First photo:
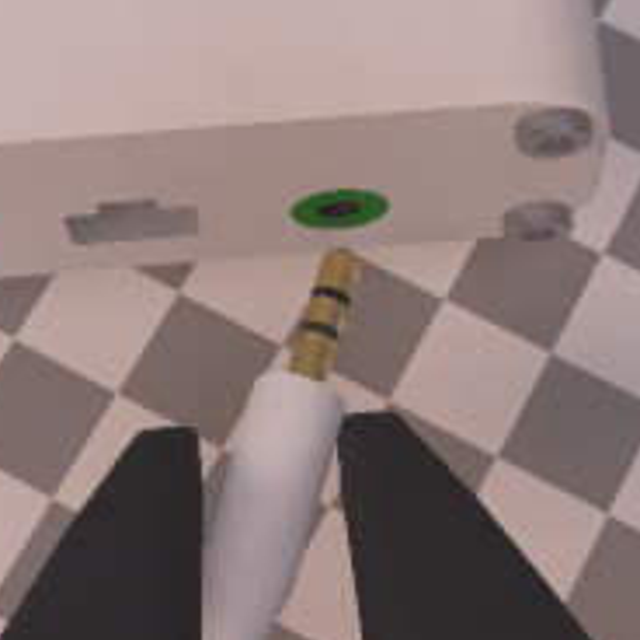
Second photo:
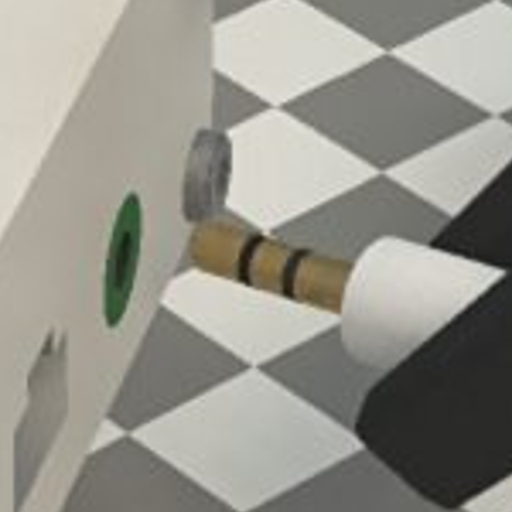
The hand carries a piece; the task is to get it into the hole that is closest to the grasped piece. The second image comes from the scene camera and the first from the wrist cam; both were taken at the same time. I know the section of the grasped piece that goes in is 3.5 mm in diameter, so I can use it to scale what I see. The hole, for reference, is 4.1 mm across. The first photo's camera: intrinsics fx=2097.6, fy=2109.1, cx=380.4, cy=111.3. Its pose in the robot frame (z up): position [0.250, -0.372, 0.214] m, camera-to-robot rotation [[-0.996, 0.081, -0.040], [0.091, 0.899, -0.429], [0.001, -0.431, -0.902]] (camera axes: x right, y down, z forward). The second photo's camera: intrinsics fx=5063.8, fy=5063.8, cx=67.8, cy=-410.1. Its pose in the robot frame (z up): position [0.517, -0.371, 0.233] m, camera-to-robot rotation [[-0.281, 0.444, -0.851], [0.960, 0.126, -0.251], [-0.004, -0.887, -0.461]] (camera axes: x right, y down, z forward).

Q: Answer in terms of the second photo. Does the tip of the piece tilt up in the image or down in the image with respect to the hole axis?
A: up
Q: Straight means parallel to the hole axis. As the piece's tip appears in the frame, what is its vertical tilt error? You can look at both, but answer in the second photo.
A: Tip tilted up
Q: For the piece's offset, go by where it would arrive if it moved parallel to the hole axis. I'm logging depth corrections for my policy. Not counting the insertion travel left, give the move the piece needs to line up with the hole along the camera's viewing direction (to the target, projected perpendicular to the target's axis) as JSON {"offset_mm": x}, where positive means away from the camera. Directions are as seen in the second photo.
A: {"offset_mm": 1.4}
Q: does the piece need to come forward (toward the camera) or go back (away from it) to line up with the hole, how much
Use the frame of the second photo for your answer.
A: back, 1.4 mm
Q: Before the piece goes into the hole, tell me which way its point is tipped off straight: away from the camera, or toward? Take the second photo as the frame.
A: Away
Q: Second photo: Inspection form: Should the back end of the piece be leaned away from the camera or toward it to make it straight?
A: The back end should be leaned 20° away from the camera.
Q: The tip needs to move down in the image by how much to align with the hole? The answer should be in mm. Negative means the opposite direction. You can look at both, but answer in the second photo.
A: +1.9
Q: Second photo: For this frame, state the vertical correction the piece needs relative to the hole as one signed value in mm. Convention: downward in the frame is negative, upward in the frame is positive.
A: -1.9 mm
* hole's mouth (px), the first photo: (339, 209)
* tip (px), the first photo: (344, 255)
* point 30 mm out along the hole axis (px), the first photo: (367, 533)
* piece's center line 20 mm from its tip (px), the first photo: (281, 458)
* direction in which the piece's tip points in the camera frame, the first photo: [0.26, -0.82, 0.51]
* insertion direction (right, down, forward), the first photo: [-0.09, -0.90, 0.43]
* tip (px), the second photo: (200, 243)
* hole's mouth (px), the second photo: (122, 259)
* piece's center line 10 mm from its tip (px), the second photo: (325, 282)
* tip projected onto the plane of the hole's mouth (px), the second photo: (122, 230)
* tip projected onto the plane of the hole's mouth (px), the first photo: (339, 199)
